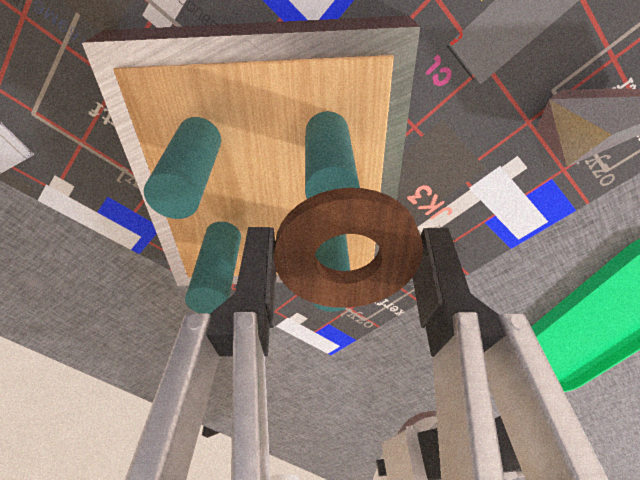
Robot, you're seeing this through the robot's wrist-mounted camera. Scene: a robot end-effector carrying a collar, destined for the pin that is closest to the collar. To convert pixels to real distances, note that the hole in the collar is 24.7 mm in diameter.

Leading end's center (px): (346, 247)
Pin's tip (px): (332, 191)
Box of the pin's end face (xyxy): [305, 167, 359, 213]
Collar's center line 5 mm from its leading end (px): (347, 256)
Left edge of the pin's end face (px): (305, 194)
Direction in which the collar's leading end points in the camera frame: [0.00, -0.66, 0.75]
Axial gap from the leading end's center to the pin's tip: 36 mm
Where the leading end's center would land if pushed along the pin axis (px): (339, 194)
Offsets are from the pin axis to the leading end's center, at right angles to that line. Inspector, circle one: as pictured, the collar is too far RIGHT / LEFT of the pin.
Right
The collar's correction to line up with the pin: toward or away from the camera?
Toward
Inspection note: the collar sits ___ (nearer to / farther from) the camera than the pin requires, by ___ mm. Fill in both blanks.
Farther from, 2 mm
